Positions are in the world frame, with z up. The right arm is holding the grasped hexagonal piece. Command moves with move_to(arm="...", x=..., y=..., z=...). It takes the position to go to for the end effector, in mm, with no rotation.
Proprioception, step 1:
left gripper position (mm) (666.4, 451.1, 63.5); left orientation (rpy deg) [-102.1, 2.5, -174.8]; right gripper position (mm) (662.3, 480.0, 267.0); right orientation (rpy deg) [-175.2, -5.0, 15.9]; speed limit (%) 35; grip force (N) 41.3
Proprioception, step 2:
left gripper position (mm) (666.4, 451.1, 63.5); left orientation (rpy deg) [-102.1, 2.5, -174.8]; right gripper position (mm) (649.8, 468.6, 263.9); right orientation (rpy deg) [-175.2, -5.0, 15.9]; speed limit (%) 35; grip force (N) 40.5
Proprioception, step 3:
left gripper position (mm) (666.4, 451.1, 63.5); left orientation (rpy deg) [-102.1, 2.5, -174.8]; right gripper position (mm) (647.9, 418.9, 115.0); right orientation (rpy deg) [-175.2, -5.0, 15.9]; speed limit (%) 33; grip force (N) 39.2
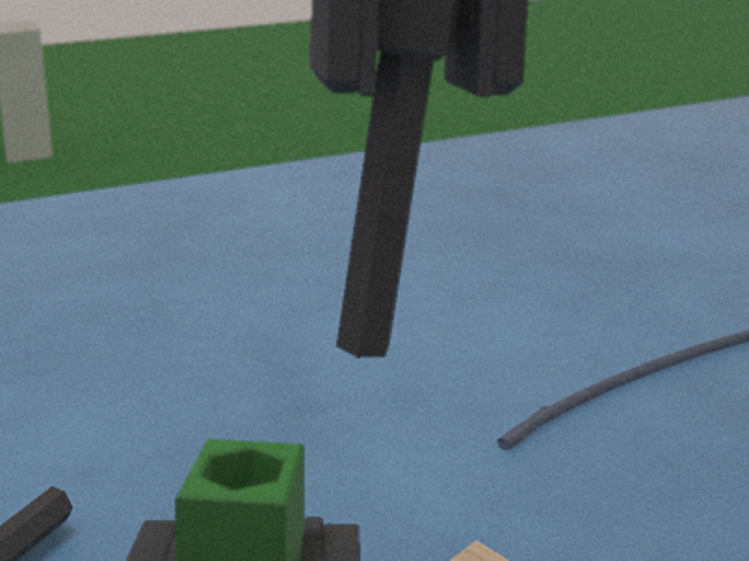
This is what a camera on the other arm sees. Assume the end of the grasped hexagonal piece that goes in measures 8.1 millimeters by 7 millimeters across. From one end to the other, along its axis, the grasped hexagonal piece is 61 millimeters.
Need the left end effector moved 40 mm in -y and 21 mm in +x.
move_to(arm="left", x=687.4, y=411.1, z=63.5)
